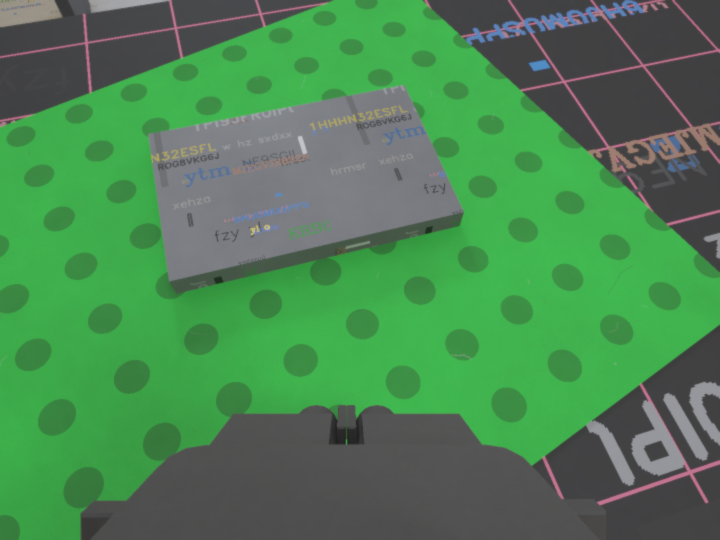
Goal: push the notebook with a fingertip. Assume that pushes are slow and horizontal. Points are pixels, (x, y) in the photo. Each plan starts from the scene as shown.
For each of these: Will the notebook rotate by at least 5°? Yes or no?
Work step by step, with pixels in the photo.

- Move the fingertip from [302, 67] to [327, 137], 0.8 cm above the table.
Center of mass: [301, 179]
Looking along the push, its line passes 1.9 cm left of the center of mass.
Pushing on the left turns it clockwise.
Answer: Yes

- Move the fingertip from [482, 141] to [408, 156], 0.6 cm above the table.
Center of mass: [301, 179]
The line of the push goes through the center of mass.
That leaves almost no lever to turn it.
Answer: No
